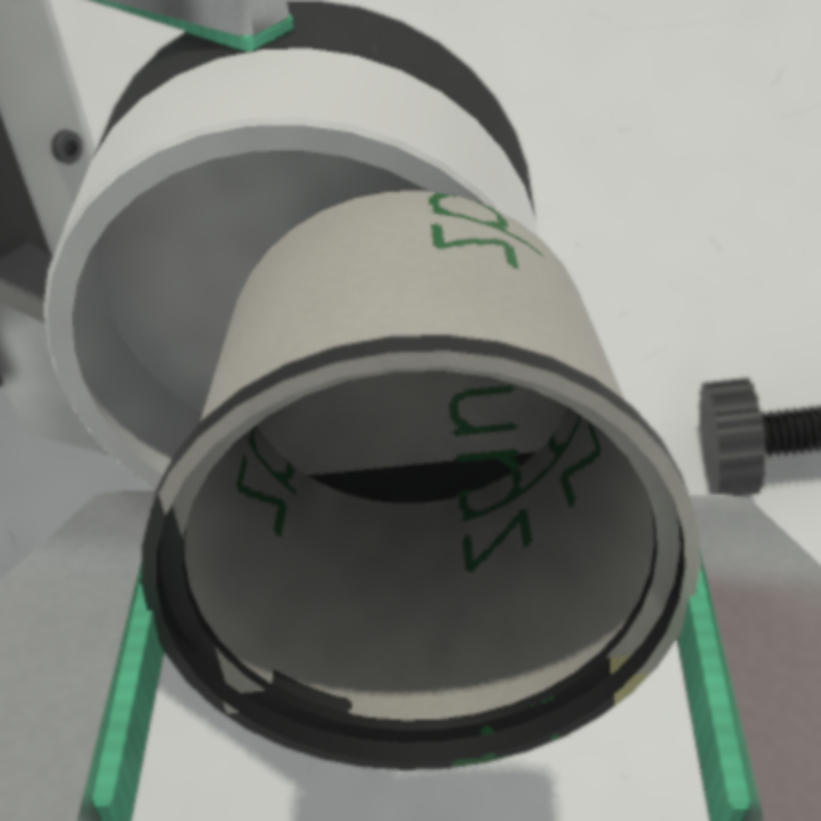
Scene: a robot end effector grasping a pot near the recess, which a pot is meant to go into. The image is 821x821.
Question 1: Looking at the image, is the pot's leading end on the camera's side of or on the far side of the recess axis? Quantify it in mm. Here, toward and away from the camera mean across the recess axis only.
Camera's side, 1.7 mm
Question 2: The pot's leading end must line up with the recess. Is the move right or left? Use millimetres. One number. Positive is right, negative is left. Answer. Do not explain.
-9.6
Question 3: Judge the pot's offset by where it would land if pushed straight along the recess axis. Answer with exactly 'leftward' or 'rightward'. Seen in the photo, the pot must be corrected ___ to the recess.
leftward
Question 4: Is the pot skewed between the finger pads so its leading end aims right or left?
Left
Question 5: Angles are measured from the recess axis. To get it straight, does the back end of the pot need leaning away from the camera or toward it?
Away from the camera
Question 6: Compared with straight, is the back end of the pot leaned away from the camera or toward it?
Toward the camera
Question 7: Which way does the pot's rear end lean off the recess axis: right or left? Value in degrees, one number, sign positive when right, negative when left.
+1
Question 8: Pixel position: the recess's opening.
(301, 360)
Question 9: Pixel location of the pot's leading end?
(409, 364)
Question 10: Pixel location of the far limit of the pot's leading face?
(397, 505)
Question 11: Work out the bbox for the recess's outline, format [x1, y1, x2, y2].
[73, 150, 524, 519]
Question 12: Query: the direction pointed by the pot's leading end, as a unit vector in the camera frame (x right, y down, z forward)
[-0.04, -0.64, 0.77]
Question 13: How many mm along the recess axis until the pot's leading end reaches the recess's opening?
1.8 mm
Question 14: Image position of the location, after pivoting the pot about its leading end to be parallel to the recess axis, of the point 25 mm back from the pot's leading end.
(409, 571)
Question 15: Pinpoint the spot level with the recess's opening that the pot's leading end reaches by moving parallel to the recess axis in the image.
(409, 351)
